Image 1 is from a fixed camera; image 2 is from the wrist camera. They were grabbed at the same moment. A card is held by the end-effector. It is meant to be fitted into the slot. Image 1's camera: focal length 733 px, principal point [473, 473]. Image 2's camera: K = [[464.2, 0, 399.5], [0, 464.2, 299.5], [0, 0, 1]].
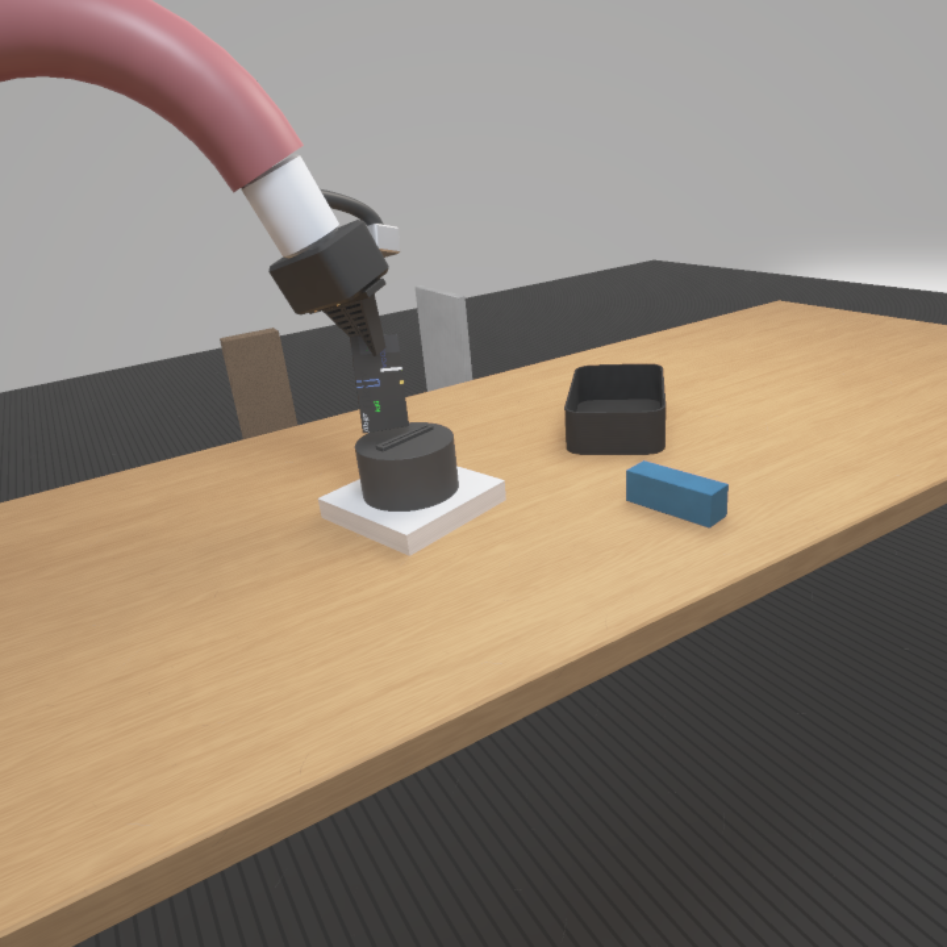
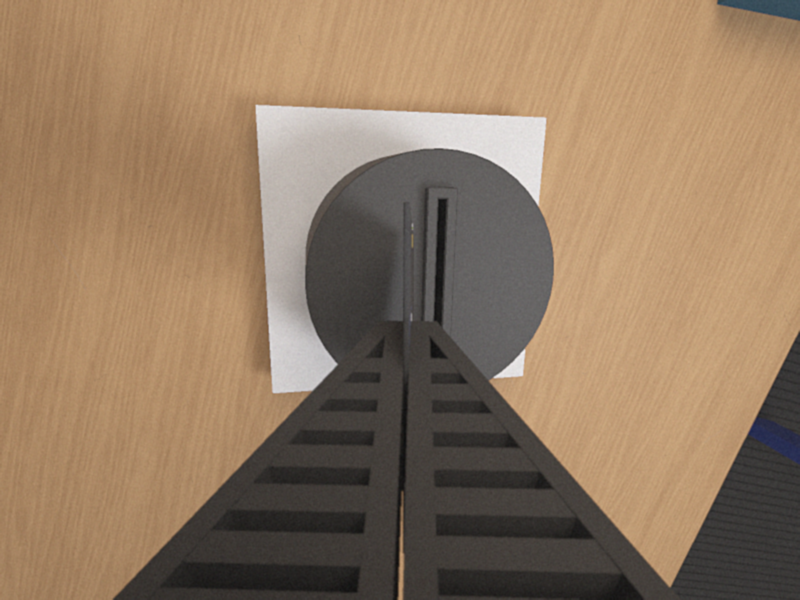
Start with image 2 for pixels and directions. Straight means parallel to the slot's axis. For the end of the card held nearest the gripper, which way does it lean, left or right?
left
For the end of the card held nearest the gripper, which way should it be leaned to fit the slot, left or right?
right
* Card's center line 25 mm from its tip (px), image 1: [383, 402]
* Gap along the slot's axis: 7.4 mm
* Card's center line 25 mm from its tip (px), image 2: [411, 330]
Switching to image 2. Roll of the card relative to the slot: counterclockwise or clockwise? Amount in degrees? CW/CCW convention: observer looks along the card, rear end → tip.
0 deg
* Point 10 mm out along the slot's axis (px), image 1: [403, 425]
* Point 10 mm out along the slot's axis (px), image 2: [447, 287]
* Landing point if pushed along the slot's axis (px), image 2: [407, 314]
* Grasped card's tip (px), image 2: [412, 320]
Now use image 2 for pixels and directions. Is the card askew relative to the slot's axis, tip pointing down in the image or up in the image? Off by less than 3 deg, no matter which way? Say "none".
Down
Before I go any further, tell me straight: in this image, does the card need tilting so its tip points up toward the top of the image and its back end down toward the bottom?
Yes
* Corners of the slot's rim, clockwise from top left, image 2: [438, 198], [447, 198], [440, 356], [432, 356]
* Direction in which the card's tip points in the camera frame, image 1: [0.12, 0.99, 0.12]
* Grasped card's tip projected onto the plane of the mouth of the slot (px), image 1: [387, 437]
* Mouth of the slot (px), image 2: [439, 281]
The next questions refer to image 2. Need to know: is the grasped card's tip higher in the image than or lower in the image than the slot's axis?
Lower
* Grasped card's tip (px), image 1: [386, 429]
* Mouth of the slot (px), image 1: [405, 435]
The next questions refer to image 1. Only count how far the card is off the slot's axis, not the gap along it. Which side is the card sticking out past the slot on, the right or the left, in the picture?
left
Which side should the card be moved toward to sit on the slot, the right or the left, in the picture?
right
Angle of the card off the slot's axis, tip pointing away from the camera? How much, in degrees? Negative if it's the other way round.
-17
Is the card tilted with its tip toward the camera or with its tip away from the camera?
It's tilted 17° with its tip toward the camera.
